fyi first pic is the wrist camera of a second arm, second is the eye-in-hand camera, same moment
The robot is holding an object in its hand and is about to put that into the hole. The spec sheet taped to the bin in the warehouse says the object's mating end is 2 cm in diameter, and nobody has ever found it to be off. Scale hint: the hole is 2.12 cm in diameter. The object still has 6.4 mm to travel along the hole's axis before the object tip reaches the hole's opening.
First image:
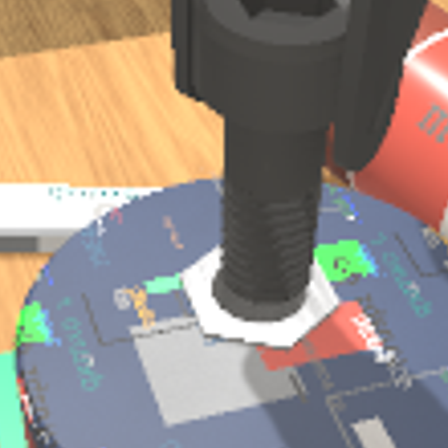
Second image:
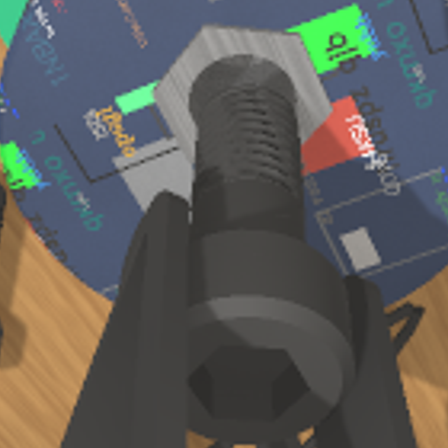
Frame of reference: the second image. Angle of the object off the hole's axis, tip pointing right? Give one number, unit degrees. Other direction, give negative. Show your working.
Tip at [248, 126]
50 mm back along its center line: [247, 309]
If it were straight, that would be at [252, 300]
The difference has a component of 5.7 px left
At about 6.56 px/mm, that's 5.7 / 6.56 = 0.9 mm
Its back end leans asin(0.9 / 50) = 1° that way, so its tip points right
Answer: 1
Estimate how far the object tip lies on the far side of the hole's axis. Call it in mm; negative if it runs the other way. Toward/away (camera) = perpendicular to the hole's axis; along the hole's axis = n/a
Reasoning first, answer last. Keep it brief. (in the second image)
The second image: tip at [248, 126], hole at [242, 102]
The first image: tip at [265, 272], hole at [259, 288]
Let g be the gap along the axis, d the offset away from the second image's camera, and s the offset to the right in the second image
s ≈ 1.0 mm
In the second image it looks 4.6 mm out along the axis: 0.5 g + 0.86 d = 4.6
In the first image it looks 3.5 mm out along the axis: 0.72 g - 0.7 d + 0.01 s = 3.5
Solving: g = 6.4 mm, d = 1.6 mm
Answer: 1.6
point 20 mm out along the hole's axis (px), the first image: [265, 218]
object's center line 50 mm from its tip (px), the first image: [280, 75]
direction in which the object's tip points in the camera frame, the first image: [-0.04, 0.63, 0.77]
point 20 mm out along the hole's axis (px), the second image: [243, 159]
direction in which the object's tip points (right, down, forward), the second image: [-0.12, -0.64, 0.76]
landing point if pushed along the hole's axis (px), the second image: [247, 109]
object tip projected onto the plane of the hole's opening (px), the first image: [263, 294]
